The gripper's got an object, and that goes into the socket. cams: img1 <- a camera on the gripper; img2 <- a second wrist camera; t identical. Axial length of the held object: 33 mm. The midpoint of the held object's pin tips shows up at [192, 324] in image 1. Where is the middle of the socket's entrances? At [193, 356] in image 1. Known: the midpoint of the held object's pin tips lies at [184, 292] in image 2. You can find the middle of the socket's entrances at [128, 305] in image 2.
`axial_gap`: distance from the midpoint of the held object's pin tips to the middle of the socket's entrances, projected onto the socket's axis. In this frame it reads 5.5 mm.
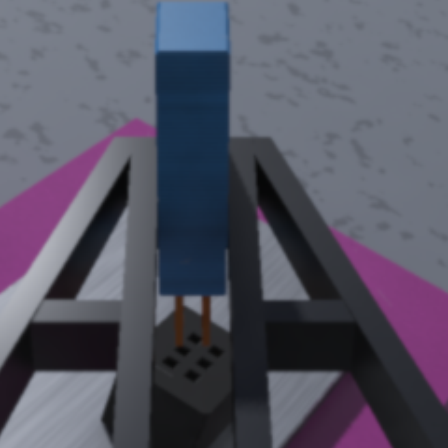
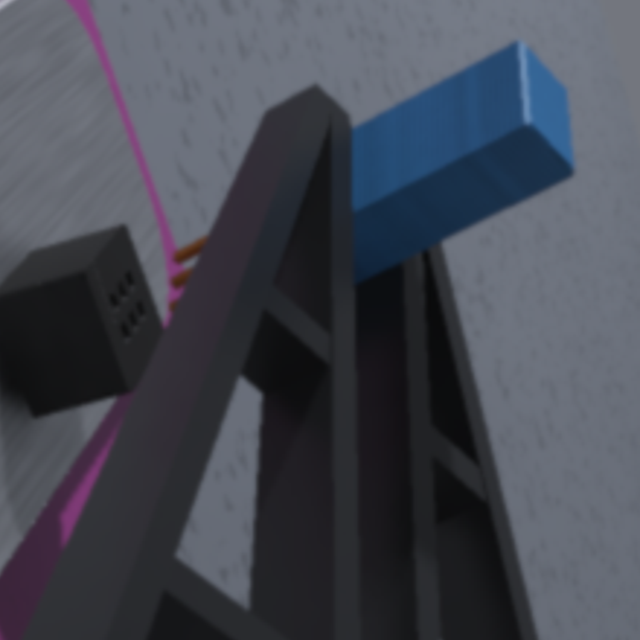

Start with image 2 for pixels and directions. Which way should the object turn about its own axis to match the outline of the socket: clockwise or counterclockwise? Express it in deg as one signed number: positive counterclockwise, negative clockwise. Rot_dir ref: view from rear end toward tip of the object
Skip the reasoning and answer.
-29.7

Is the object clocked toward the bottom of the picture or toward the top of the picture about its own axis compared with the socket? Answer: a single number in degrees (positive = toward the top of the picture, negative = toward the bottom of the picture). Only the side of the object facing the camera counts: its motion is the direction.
-29.7

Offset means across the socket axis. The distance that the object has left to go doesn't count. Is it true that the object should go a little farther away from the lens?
Yes

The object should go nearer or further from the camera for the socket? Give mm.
Further, 2.8 mm.

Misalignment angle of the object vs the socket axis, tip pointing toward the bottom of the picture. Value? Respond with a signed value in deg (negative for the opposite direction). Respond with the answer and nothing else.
10.0

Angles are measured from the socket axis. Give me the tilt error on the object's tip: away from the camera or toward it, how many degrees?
Away from the camera, 13.3°

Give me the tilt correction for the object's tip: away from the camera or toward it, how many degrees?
Toward the camera, 13.3°
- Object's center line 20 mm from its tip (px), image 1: [192, 152]
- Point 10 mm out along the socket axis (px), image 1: [223, 279]
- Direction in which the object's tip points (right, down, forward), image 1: [0.00, 0.81, 0.58]
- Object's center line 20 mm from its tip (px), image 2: [399, 182]
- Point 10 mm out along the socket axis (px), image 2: [248, 272]
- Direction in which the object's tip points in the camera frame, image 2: [-0.80, 0.42, 0.43]
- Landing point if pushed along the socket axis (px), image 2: [117, 311]
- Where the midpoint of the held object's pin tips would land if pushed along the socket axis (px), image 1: [176, 367]
